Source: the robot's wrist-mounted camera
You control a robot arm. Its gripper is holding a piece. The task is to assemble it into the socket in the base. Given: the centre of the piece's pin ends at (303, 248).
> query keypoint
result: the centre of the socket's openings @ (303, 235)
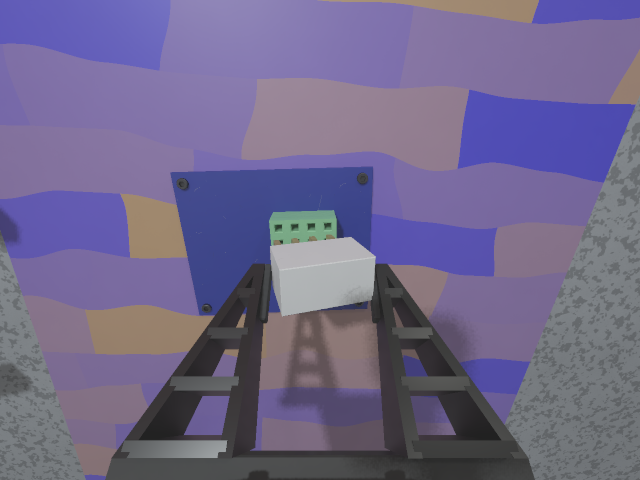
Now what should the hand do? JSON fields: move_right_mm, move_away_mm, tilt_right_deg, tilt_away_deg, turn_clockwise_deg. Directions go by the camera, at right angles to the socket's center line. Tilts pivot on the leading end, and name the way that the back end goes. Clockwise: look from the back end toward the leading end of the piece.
{"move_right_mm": -0.3, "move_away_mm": -1.5, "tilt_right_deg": -15, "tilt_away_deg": 2, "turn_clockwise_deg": -1}
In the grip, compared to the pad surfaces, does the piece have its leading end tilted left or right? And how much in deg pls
left, 17 degrees
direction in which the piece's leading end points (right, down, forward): [-0.29, -0.32, 0.90]
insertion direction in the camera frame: [-0.03, -0.35, 0.94]
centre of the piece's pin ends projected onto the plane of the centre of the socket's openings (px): (303, 238)
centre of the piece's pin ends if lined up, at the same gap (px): (302, 244)
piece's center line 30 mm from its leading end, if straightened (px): (301, 280)
